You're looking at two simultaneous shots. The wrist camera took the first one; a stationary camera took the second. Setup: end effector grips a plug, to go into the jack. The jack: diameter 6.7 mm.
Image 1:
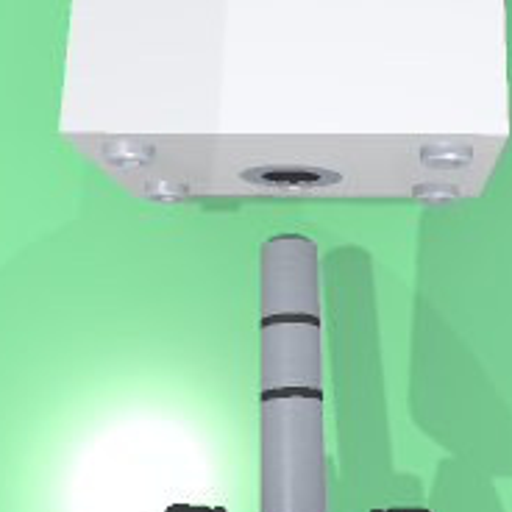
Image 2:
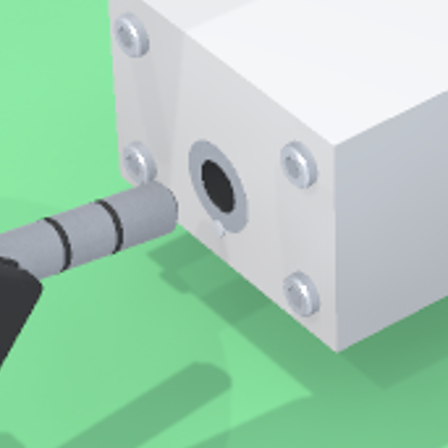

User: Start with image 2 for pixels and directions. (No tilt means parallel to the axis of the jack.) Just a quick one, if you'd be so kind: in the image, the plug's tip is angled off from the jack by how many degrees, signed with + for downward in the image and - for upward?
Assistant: +5°
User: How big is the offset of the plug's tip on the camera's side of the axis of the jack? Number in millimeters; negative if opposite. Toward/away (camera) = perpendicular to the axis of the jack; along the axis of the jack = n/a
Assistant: +0.6
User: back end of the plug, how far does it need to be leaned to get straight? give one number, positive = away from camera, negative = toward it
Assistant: +10°
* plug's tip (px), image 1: (288, 240)
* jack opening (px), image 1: (291, 176)
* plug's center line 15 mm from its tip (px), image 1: (290, 378)
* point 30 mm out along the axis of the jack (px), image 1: (283, 457)
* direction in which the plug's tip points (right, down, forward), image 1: [-0.04, -0.89, 0.46]
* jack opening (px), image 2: (218, 186)
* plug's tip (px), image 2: (166, 205)
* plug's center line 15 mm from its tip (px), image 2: (64, 241)
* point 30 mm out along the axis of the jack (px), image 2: (4, 290)
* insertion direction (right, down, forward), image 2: [0.81, -0.44, 0.39]
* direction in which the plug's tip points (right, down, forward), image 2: [0.77, -0.33, 0.54]
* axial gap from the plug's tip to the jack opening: 7.4 mm
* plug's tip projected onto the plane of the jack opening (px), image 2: (217, 180)
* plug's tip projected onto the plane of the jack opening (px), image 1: (290, 174)
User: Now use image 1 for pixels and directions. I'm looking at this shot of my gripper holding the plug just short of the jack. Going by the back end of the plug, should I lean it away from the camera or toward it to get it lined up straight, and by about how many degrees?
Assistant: Away from the camera, 11°
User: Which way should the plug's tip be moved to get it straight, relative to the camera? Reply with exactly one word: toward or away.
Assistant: toward
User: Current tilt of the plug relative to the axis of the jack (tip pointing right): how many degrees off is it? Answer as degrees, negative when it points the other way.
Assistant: -3
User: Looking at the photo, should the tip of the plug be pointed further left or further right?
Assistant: It should be pointed further right.
